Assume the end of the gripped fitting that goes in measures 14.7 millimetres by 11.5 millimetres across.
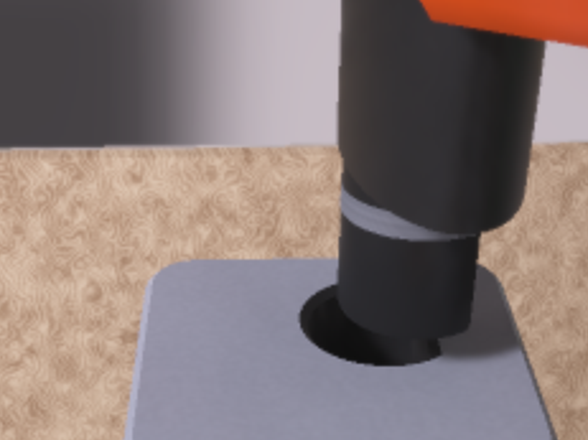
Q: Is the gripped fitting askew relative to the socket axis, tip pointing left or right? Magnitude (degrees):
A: 0.7 degrees right
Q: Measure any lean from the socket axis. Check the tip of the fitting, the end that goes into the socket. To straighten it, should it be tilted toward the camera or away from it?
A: Away from it
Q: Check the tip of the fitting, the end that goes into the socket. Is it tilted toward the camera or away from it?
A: Toward the camera
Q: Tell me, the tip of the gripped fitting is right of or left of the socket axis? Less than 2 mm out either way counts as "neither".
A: right
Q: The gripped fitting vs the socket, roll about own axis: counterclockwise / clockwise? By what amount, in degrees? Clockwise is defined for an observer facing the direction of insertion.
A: 2.4 degrees counterclockwise
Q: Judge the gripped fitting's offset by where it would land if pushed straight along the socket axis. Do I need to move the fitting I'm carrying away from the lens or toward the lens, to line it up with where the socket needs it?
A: I need to move it away from the lens.
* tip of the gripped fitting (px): [412, 302]
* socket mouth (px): [381, 319]
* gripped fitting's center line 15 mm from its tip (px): [425, 154]
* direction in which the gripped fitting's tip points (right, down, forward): [0.03, 0.82, 0.56]
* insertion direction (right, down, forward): [0.02, 0.80, 0.60]
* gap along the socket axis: 3.9 mm
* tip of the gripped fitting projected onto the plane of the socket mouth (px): [409, 336]
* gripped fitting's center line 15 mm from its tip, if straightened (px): [427, 157]
